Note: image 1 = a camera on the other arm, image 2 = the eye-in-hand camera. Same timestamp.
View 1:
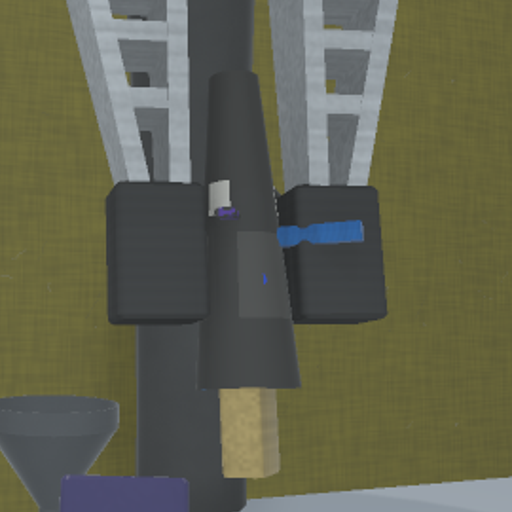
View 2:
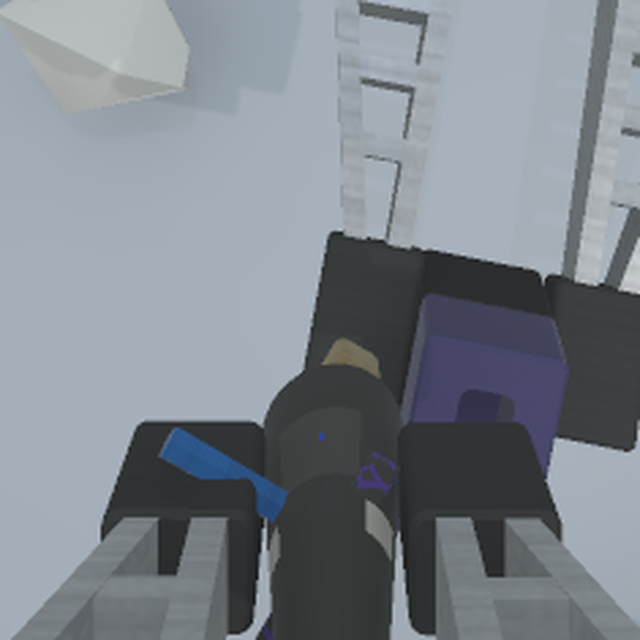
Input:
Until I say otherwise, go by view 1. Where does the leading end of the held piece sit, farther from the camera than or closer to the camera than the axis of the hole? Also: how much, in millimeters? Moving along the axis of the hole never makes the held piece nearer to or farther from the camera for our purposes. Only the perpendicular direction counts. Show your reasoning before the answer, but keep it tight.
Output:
View 1: tip at (252, 474), hole at (124, 476)
View 2: tip at (332, 393), hole at (478, 449)
Let g be the gap along the axis, d the offset away from view 1's camera, and s the offset to the right in view 1
s ≈ 14.4 mm
In view 1 it looks 0.6 mm out along the axis: 1.0 g = 0.6
In view 2 it looks -5.8 mm out along the axis: 0.46 g + 0.83 d - 0.32 s = -5.8
Solving: g = 0.6 mm, d = -1.8 mm
Final answer: closer, 1.8 mm
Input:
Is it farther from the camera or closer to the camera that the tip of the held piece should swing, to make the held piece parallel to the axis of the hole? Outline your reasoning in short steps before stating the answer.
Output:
Tip at (252, 474)
30 mm back along its center line: (239, 211)
If it were straight, that would be at (247, 215)
The difference has a component of 5.3 px closer to the camera
At about 2.38 px/mm, that's 5.3 / 2.38 = 2.2 mm
Its back end leans asin(2.2 / 30) = 4° that way, so its tip points farther from the camera
Final answer: closer
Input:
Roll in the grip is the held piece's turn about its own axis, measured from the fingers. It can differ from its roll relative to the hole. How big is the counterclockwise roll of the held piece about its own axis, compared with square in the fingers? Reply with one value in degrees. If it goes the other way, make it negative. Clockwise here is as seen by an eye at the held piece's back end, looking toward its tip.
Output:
-31
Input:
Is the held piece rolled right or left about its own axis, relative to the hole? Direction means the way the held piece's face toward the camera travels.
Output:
left
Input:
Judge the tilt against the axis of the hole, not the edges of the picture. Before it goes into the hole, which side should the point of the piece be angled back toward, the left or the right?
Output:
It should be angled back toward the left.
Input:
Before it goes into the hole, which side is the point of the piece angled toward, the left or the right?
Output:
It's angled toward the right.
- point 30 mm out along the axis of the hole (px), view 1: (129, 224)
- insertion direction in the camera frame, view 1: [-0.03, 0.96, -0.26]
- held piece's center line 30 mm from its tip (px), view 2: (332, 563)
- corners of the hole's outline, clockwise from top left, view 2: (461, 386), (517, 397), (495, 511), (439, 499)
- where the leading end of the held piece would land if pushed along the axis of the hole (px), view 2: (332, 390)
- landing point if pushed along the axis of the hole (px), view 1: (252, 479)
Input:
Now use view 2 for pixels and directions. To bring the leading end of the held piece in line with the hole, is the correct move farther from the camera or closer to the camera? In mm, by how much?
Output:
farther, 5.3 mm
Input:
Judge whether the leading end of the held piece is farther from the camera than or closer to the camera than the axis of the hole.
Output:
closer
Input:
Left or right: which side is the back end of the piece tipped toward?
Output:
Right
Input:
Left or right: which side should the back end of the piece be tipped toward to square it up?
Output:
Left
